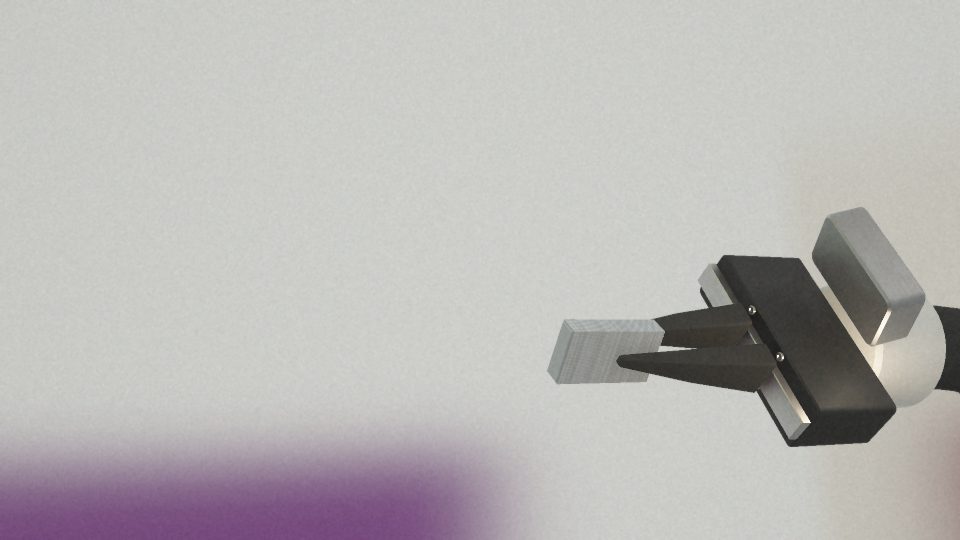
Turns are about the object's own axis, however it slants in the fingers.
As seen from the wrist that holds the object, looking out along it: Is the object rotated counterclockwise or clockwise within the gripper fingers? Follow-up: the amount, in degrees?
Clockwise, 16 degrees

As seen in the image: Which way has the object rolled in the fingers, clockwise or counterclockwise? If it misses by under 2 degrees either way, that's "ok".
Counterclockwise

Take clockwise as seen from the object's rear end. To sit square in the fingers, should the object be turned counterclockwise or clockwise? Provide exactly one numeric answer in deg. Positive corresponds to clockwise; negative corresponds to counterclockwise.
-16

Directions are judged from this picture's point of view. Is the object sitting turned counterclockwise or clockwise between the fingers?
Counterclockwise
